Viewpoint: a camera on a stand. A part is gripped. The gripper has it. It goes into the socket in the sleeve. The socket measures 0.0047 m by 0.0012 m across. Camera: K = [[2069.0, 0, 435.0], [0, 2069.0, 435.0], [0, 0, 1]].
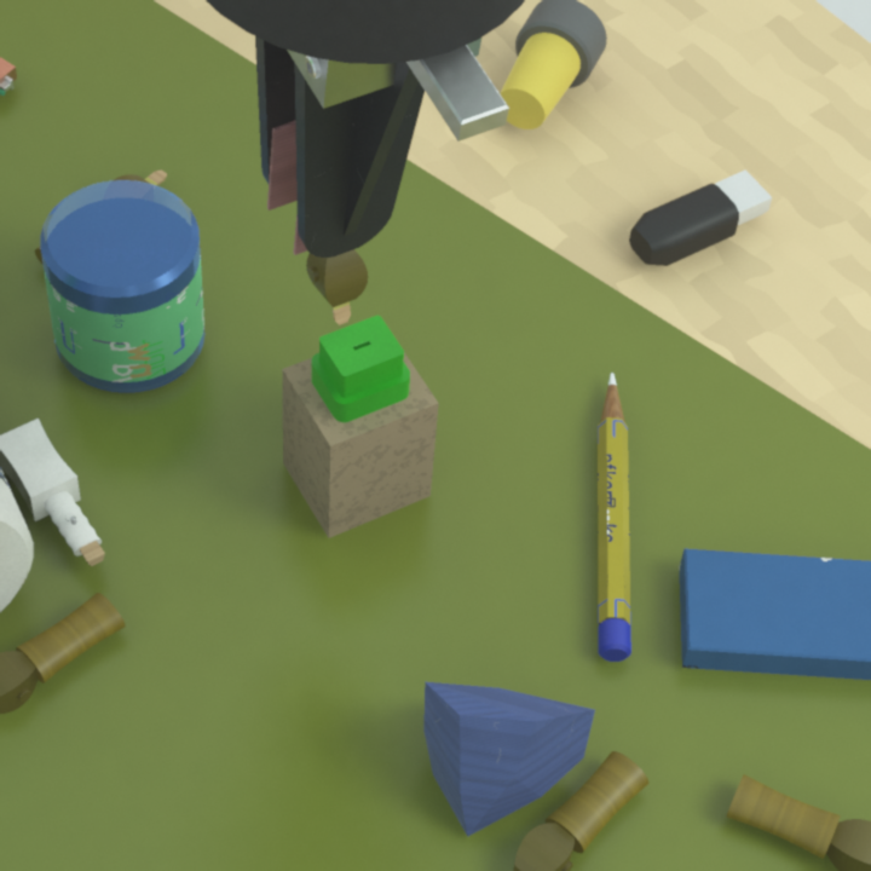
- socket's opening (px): (361, 345)
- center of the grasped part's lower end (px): (342, 323)
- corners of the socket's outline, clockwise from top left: (352, 346), (368, 340), (370, 343), (354, 350)
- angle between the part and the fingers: 20.0°
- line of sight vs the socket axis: 39.3°
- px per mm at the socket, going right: 3.9
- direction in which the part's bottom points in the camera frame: [0.06, 0.74, 0.67]

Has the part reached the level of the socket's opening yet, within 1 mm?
no
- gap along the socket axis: 25 mm
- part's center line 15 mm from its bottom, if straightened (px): (344, 283)
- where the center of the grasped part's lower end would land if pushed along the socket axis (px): (341, 384)

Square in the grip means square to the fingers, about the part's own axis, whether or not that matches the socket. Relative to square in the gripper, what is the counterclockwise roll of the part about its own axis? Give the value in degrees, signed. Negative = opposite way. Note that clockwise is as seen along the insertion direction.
0.0

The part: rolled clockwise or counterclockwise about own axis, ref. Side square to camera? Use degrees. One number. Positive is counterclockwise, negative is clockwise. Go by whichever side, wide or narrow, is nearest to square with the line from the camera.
+22.7

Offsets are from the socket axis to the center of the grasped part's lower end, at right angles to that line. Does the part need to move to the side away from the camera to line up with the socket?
Yes

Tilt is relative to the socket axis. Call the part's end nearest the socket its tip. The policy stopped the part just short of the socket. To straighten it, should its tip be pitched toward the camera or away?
Its tip should be pitched away from the camera.

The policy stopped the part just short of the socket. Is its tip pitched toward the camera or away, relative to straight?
Its tip is pitched toward the camera.

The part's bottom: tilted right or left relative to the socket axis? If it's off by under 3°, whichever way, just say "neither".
right

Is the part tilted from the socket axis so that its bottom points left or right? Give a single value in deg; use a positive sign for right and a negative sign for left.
+6.3
